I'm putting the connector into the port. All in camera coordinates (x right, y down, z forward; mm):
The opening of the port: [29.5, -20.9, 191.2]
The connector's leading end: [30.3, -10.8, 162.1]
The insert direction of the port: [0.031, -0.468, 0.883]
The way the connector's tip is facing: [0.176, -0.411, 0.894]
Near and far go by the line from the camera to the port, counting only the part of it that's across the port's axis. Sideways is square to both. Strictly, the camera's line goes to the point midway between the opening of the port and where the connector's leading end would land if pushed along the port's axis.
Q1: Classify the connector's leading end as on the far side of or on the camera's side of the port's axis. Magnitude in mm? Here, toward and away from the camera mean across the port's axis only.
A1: Camera's side, 4 mm
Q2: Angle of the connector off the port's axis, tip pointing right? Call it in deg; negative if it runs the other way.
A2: 7
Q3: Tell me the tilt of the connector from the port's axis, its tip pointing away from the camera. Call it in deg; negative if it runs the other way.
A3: 6
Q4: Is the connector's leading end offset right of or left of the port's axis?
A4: Right
